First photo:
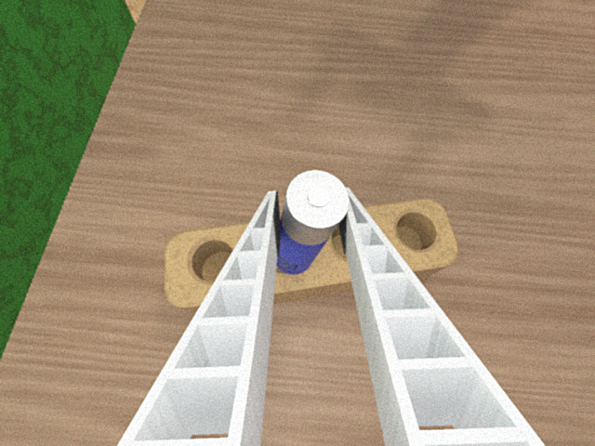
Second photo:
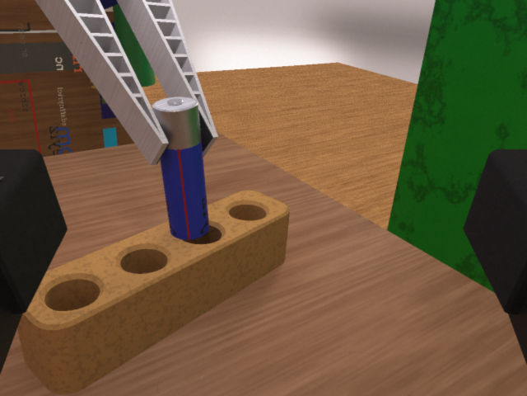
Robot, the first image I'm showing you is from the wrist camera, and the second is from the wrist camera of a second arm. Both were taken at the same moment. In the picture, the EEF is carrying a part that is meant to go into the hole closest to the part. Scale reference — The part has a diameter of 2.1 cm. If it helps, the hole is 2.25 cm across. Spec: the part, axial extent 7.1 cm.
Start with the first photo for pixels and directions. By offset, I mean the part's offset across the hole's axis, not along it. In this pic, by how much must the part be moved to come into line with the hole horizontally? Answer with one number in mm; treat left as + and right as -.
+4.8 mm

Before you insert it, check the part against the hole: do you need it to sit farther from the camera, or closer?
Farther

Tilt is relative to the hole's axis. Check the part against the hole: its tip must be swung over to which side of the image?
Right

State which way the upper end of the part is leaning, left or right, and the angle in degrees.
Right, 6 degrees
